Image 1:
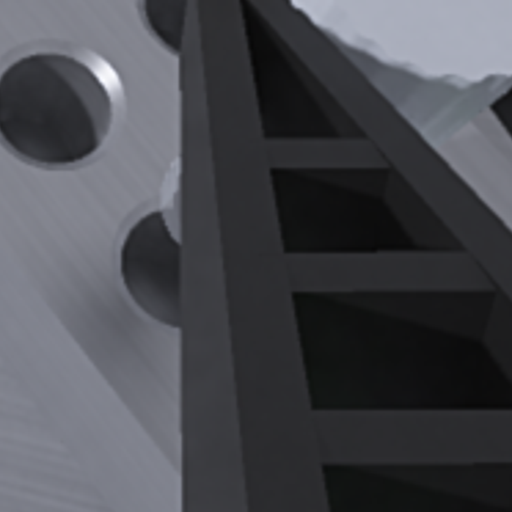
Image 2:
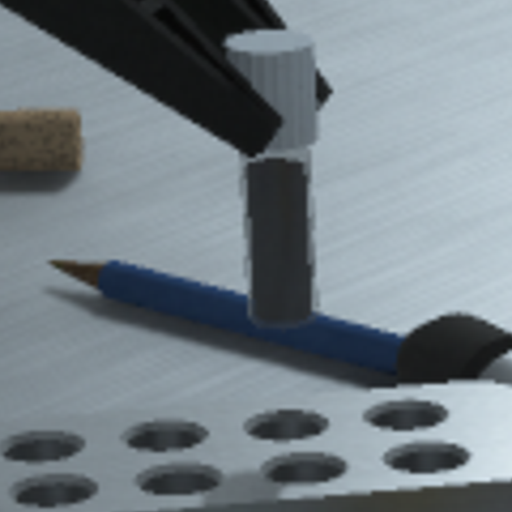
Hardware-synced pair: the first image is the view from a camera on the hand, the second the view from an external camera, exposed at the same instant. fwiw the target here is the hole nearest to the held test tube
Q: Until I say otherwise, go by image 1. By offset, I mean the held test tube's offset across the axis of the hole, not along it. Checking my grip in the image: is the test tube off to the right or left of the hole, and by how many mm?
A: Left, 1.4 mm
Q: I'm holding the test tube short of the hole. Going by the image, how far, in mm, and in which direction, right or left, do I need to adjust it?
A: 1.4 mm, right
